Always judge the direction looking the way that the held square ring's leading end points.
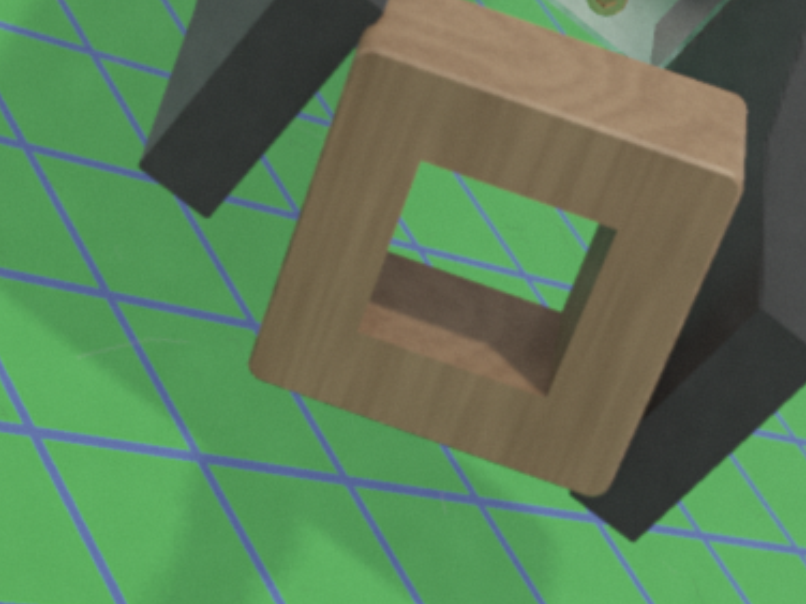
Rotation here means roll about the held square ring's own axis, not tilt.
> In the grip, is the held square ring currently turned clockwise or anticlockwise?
Clockwise

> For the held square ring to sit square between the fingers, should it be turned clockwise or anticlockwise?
Anticlockwise
